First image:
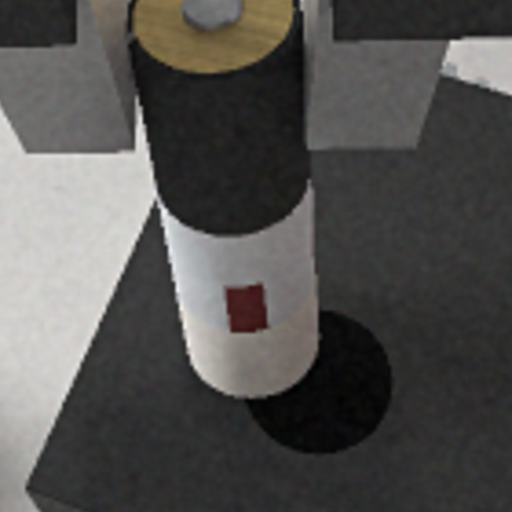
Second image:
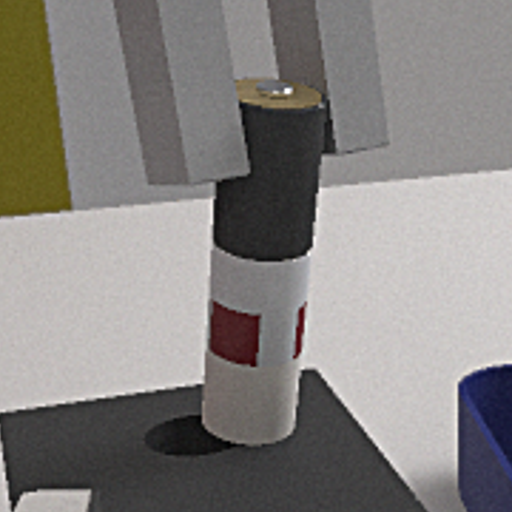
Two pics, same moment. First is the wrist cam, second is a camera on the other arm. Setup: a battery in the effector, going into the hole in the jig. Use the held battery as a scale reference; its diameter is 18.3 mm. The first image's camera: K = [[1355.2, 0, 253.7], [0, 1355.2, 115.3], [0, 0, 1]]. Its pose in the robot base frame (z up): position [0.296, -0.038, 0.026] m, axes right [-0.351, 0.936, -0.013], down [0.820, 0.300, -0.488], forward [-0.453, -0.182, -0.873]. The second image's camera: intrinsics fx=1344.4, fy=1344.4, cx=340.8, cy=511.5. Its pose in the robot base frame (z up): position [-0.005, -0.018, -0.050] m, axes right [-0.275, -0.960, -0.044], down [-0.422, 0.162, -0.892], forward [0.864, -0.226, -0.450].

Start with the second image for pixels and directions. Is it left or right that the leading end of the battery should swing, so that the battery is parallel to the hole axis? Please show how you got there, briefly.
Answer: Leading end at (248, 422)
50 mm back along its center line: (267, 177)
If it were straight, that would be at (227, 166)
The difference has a component of 37.9 px right
At about 5.6 px/mm, that's 37.9 / 5.6 = 6.8 mm
Its tail end leans asin(6.8 / 50) = 8° that way, so its leading end points left
Answer: Right
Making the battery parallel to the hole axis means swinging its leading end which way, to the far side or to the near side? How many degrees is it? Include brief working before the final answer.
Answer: If it were straight, the battery would be seen about 67° from end-on
It's seen about 60° from end-on
Its tail end leans 67 - 60 = 7° to the near side, so its leading end points to the far side
Answer: 7° to the near side
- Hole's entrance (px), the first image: (317, 380)
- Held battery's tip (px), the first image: (253, 339)
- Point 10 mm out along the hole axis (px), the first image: (319, 355)
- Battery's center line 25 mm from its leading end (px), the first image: (240, 236)
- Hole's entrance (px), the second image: (196, 434)
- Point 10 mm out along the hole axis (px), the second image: (192, 387)
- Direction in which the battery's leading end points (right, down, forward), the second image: [-0.11, 0.83, 0.55]
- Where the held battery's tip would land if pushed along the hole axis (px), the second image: (248, 430)
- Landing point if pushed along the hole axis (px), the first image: (253, 344)
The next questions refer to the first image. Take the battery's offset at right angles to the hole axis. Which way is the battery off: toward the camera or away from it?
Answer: Away from the camera, 5.0 mm.
